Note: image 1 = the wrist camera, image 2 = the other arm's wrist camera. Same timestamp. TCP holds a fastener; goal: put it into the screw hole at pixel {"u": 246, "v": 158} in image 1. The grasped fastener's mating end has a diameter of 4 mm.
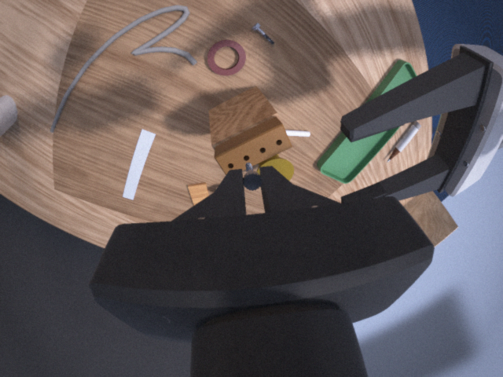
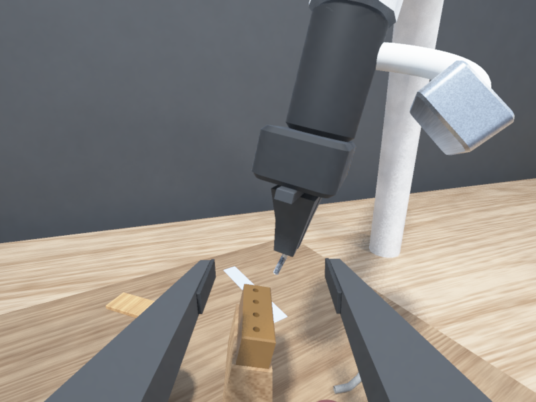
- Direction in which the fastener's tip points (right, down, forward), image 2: [-0.39, 0.85, 0.35]
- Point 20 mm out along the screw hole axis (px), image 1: [249, 170]
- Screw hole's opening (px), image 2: [255, 301]
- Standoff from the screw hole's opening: 28.2 mm
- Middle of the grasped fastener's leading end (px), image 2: [275, 273]
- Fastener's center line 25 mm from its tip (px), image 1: [251, 179]
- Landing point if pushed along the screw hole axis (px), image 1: [244, 148]
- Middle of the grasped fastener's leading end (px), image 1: [248, 165]
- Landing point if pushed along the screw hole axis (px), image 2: [267, 305]

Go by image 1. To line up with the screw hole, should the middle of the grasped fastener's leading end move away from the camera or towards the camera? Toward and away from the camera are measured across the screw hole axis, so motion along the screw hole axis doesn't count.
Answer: Away
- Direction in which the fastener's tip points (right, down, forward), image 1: [-0.09, -0.40, 0.91]

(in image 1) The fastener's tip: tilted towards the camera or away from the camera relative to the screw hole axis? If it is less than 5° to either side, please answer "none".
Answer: Away

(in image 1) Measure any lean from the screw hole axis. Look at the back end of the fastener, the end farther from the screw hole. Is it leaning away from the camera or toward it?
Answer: Toward it

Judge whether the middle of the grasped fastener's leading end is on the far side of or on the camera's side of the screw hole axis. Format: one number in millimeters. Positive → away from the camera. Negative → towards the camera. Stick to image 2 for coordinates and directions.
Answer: -1.1
